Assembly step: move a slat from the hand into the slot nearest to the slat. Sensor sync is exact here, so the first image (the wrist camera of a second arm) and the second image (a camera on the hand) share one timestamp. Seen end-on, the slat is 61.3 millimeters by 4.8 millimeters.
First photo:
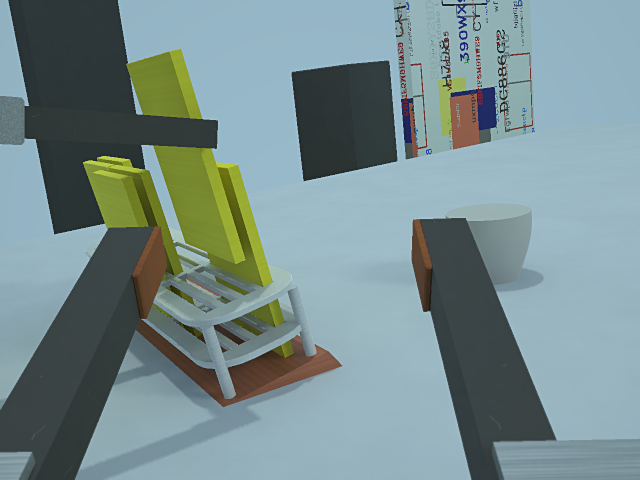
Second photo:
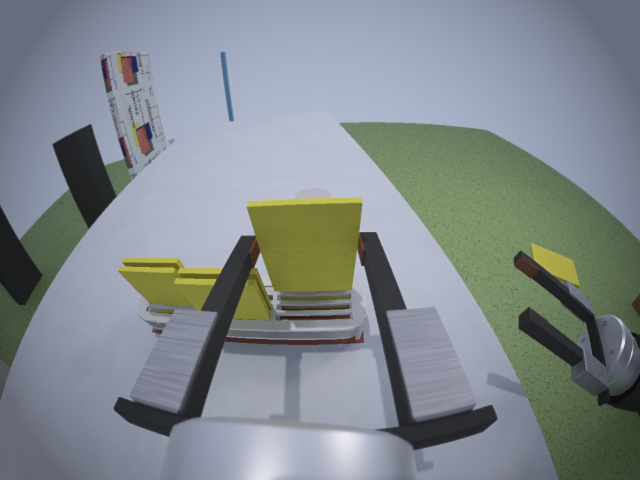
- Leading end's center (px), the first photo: (213, 251)
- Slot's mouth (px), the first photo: (222, 279)
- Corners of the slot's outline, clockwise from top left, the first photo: (193, 269), (202, 265), (255, 290), (244, 294)
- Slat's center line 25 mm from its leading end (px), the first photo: (196, 200)
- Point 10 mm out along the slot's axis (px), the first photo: (215, 259)
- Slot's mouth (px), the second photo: (313, 297)
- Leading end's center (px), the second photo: (312, 288)
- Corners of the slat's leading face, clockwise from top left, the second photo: (274, 286), (351, 285), (351, 290), (274, 291)
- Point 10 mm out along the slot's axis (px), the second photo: (313, 291)
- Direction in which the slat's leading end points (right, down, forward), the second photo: [0.03, 0.66, 0.75]
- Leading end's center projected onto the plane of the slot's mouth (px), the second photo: (313, 297)
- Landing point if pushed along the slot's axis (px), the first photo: (222, 279)
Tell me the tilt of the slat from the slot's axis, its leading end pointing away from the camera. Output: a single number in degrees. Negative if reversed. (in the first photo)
0
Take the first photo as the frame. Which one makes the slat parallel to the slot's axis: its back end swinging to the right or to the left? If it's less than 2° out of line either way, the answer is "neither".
neither
